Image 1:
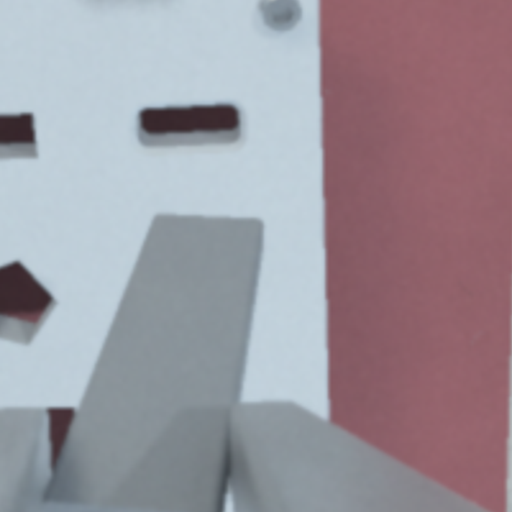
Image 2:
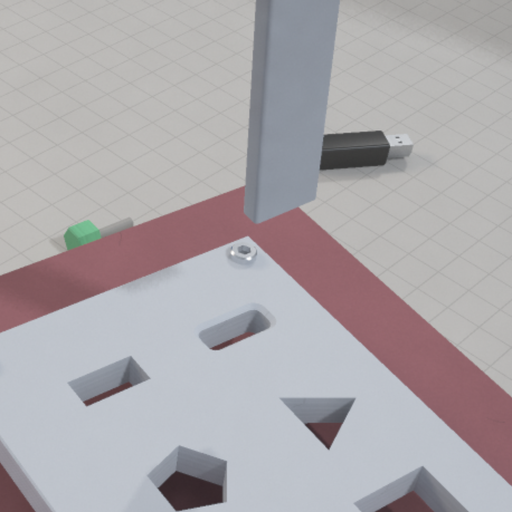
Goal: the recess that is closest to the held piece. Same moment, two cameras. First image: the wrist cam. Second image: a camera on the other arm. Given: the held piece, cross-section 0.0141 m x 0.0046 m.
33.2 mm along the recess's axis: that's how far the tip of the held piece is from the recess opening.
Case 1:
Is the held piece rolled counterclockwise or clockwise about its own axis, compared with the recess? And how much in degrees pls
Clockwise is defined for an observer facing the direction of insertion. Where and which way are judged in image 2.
clockwise, 3°
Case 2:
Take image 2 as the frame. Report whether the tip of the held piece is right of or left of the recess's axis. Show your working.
Leading end at (279,204), recess at (235,326)
Gap along the axis ≈ 33.2 mm
Pushed straight in, it lands at (257,330)
Its miss has a component of 22.3 px right
Scale that way ≈ 4.76 px/mm
Offset = 22.3 / 4.76 = 4.7 mm
=> right
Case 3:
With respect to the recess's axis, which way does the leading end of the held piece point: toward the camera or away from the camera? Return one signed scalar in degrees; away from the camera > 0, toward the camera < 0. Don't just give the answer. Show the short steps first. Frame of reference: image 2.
Leading end at (279,204)
30 mm back along its center line: (292,69)
If it were straight, that would be at (305,63)
The difference has a component of 6.6 px toward the camera
At about 3.15 px/mm, that's 6.6 / 3.15 = 2.1 mm
Its rear end leans asin(2.1 / 30) = 4° that way, so its leading end points away from the camera
=> +4
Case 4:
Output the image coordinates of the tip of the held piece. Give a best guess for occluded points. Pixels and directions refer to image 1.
(208,232)
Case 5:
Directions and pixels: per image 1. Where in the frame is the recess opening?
(188,128)
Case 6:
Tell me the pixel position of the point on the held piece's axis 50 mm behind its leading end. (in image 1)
(144,471)
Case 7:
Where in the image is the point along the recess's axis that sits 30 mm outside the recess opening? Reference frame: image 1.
(181,199)
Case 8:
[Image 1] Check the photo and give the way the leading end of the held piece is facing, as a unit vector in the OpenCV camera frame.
[0.15, -0.32, 0.94]
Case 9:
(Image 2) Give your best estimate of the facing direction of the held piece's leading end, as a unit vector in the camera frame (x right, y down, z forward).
[0.01, 0.63, 0.78]
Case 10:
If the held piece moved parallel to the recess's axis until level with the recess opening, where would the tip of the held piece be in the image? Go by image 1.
(210,147)
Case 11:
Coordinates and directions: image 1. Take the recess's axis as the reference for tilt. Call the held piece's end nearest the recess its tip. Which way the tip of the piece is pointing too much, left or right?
It points too much to the right.
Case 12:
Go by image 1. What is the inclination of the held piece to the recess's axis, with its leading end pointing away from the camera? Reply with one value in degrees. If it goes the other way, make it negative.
-1
